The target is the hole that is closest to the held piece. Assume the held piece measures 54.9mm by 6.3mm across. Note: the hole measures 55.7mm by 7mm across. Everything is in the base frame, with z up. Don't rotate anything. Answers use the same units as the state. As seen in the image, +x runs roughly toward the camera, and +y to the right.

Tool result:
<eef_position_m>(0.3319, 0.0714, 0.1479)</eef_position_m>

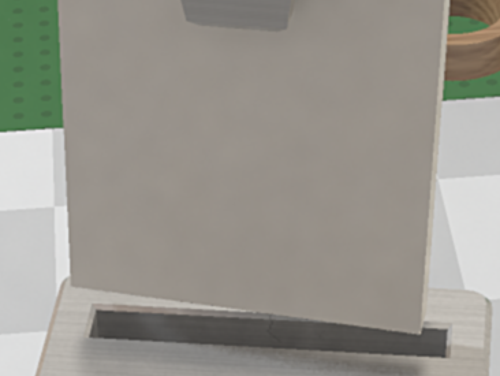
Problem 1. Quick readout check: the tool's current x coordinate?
0.3319 m

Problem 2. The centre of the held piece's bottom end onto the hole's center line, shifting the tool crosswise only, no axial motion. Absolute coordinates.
(0.3325, 0.0744, 0.1479)
